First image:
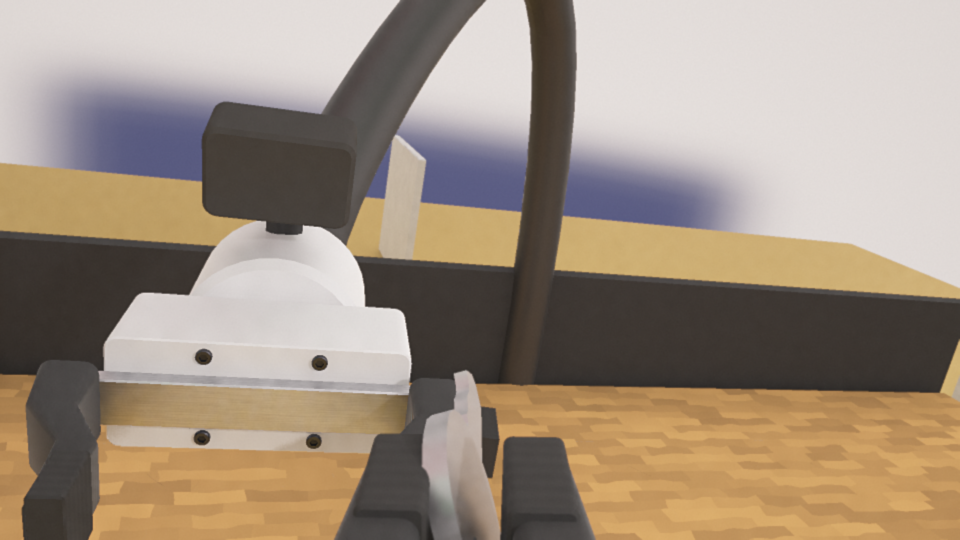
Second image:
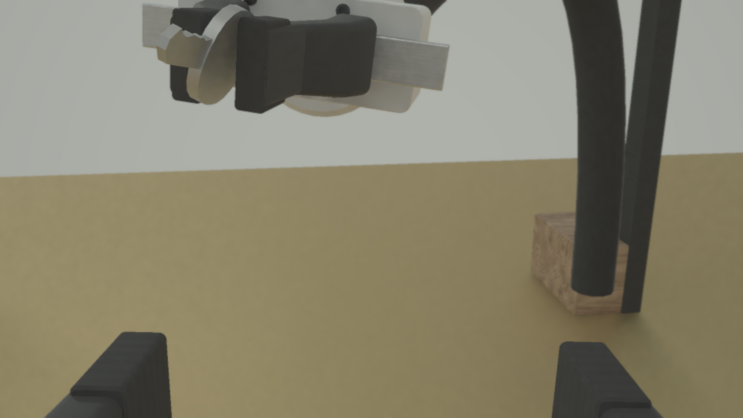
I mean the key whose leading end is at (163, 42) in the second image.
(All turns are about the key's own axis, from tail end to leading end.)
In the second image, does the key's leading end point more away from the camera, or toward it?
toward

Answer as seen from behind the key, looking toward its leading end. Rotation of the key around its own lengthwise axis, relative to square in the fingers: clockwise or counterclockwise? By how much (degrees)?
counterclockwise, 18.7°

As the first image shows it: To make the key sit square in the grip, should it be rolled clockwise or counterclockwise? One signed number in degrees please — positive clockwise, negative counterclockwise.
+18.7

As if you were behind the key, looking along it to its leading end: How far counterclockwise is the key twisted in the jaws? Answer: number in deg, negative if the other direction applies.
+18.7

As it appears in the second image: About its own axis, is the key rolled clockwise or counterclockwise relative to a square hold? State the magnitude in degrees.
clockwise, 18.7°
